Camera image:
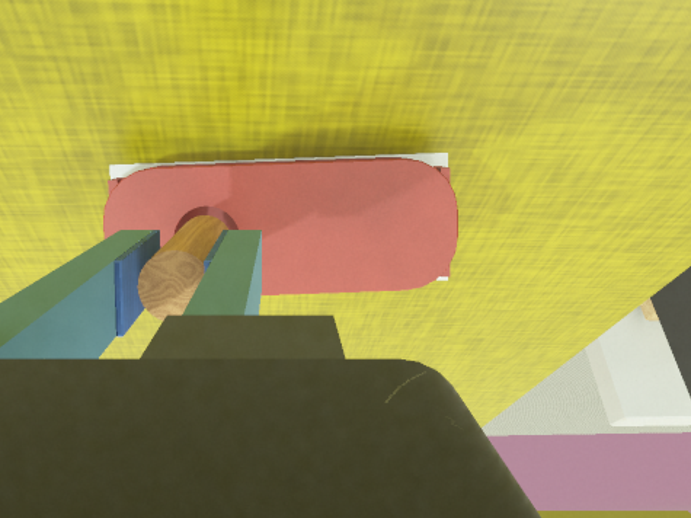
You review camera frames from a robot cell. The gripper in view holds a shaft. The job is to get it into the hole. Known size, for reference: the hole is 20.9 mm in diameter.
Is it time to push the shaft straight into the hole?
Yes. It's lined up and straight, so slide it straight in.
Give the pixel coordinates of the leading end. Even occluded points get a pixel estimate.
(205, 241)
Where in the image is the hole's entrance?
(206, 238)
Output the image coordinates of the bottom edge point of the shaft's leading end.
(205, 267)
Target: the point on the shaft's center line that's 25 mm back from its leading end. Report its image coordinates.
(194, 258)
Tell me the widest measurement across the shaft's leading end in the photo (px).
53
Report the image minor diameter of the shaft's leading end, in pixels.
51
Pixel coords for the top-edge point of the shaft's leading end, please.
(204, 215)
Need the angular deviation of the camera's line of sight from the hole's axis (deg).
12
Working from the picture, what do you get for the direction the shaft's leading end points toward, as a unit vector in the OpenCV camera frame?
[-0.01, -0.12, 0.99]
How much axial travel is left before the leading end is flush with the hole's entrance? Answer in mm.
Unclear from nearly end-on: probably 0 to 17 mm. A side view would settle it.
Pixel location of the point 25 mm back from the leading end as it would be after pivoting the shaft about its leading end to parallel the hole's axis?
(193, 258)
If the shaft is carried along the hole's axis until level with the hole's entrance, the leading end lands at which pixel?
(206, 239)
